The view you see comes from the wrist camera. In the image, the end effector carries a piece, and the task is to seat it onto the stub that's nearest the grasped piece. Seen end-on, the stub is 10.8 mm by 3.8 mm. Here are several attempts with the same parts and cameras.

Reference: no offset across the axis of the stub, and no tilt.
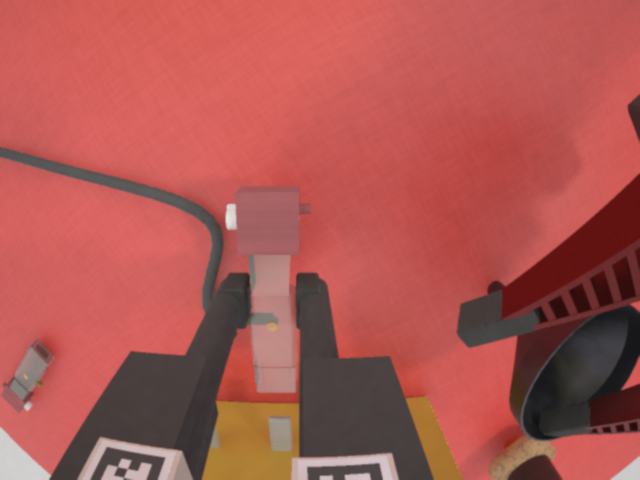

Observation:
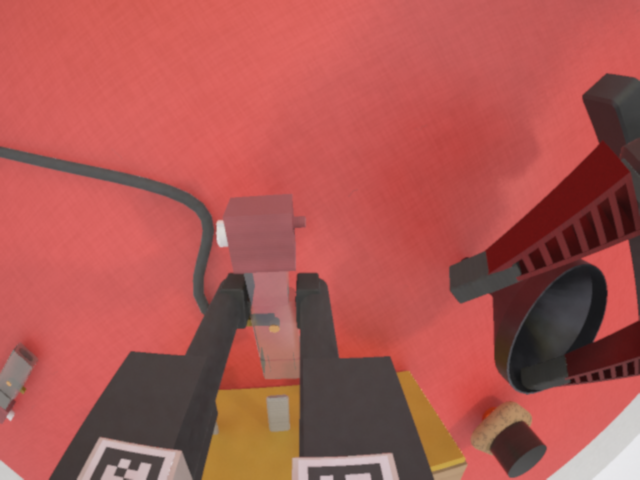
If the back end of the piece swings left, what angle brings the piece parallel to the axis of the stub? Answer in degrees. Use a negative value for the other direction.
-4
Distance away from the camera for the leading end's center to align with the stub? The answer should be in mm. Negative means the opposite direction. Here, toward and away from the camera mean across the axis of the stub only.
-1
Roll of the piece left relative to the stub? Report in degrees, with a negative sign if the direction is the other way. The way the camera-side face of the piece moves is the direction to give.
+8
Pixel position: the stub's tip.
[277, 396]

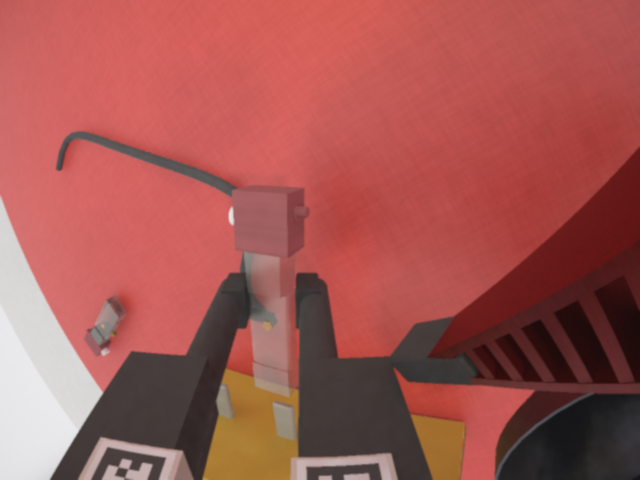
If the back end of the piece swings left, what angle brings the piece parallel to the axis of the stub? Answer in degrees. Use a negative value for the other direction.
+2
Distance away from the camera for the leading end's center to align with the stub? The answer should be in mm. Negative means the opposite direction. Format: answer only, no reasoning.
+3
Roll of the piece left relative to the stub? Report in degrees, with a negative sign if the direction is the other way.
0
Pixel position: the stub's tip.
[283, 404]
